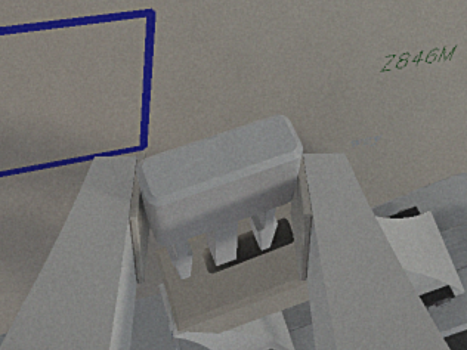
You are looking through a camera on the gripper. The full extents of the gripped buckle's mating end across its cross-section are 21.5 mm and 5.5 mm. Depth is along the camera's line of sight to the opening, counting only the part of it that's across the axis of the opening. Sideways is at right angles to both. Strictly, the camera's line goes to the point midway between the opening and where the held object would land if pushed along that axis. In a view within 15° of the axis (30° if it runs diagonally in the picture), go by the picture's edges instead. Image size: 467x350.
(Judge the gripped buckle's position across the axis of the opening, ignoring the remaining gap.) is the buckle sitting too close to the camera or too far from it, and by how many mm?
too close to the camera, 3.1 mm

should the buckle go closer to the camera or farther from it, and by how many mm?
farther from the camera, 3.1 mm

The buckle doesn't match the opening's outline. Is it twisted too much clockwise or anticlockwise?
anticlockwise

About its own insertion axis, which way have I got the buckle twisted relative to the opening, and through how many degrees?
Counterclockwise, through 5 degrees.

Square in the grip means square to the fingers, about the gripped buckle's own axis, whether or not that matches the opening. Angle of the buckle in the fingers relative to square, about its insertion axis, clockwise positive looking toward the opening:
-20°

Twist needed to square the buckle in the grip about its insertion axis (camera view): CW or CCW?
CW

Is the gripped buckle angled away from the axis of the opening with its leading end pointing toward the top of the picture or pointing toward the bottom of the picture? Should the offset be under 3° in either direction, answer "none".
Down

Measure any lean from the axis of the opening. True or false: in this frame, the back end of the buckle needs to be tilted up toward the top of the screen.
False

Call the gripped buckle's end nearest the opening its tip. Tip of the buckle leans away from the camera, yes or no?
Yes

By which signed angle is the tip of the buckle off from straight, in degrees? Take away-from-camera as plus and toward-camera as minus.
+10°

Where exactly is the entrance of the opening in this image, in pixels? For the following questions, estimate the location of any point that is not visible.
(247, 246)

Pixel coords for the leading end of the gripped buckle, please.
(221, 251)

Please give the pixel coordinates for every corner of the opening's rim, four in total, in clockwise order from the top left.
(201, 250), (287, 216), (296, 241), (208, 275)

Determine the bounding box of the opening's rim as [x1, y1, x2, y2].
[201, 216, 296, 275]

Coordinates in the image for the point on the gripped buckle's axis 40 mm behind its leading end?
(220, 159)

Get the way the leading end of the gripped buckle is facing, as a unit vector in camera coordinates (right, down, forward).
[-0.01, 0.45, 0.89]

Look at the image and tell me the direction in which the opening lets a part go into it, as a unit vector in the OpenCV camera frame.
[0.29, 0.23, 0.93]

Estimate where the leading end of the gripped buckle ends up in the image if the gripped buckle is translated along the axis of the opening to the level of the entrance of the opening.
(253, 264)

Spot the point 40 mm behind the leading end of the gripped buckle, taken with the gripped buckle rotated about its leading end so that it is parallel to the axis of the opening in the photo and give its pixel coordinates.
(140, 219)
